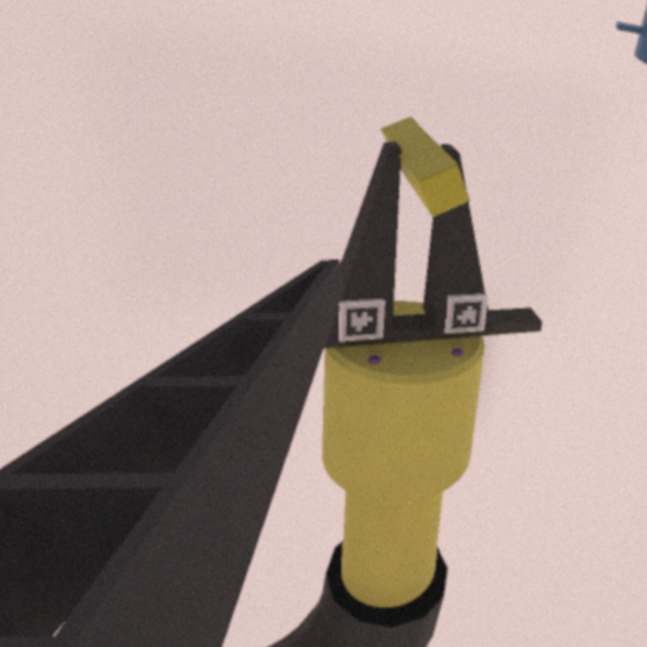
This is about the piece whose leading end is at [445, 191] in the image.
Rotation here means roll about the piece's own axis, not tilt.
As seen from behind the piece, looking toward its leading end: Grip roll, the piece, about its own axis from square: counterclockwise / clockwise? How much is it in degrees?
clockwise, 25°
